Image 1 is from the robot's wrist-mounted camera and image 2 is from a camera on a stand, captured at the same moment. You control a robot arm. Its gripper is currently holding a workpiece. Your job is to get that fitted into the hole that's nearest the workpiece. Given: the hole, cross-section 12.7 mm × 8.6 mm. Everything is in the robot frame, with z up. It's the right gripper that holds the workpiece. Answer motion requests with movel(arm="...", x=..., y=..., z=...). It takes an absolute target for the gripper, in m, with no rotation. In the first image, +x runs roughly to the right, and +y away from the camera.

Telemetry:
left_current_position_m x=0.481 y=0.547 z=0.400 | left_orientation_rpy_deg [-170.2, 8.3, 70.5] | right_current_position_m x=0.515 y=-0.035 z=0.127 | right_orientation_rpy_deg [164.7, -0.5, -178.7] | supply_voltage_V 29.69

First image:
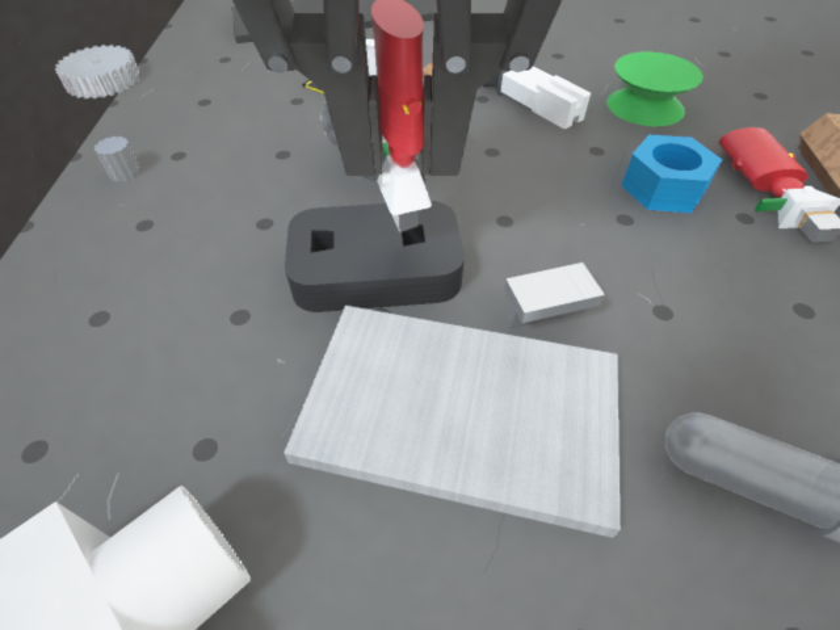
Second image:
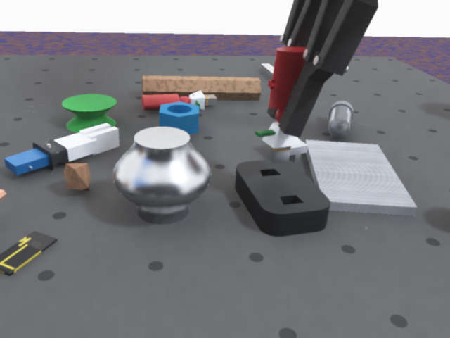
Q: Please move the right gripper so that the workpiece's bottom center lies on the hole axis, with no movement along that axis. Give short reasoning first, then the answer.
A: Now at x=0.515 y=-0.035 z=0.127
Move by x=0.003 y=0.004 z=0.000
x: 0.515 + 0.003 = 0.518
y: -0.035 + 0.004 = -0.031
z: 0.127 + 0.000 = 0.127
Answer: movel(arm="right", x=0.518, y=-0.031, z=0.127)
